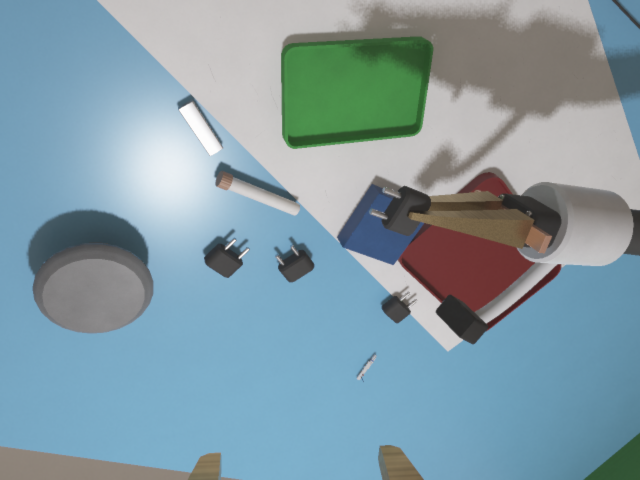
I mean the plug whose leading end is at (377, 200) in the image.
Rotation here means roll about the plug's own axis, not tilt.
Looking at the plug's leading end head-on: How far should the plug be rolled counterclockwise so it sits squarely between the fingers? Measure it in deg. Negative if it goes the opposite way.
+7
